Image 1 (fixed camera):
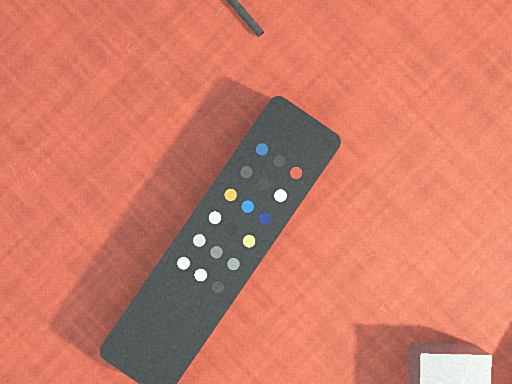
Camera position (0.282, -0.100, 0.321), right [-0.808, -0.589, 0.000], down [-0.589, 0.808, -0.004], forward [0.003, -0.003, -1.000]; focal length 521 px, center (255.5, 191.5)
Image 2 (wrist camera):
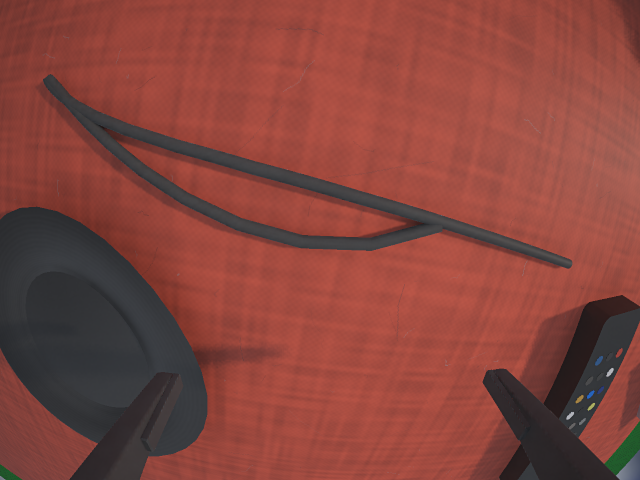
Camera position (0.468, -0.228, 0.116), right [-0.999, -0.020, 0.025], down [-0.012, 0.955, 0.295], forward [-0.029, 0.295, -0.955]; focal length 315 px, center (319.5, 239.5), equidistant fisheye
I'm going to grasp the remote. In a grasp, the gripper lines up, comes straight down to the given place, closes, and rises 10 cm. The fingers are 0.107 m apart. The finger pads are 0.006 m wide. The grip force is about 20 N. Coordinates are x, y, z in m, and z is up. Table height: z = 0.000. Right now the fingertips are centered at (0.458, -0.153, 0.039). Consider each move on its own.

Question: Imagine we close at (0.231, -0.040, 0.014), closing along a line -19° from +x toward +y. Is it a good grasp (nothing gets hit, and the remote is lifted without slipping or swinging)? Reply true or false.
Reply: false

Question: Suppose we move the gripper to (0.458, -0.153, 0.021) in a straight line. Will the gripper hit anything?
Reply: No.

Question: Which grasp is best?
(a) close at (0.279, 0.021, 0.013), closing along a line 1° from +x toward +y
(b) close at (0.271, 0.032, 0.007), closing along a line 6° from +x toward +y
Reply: (a)

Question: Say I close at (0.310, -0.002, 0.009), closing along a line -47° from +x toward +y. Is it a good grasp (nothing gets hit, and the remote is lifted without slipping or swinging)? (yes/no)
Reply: no

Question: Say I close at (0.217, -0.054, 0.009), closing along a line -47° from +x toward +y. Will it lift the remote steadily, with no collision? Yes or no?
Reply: No

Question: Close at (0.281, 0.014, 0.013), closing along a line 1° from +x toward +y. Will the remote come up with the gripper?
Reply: Yes.
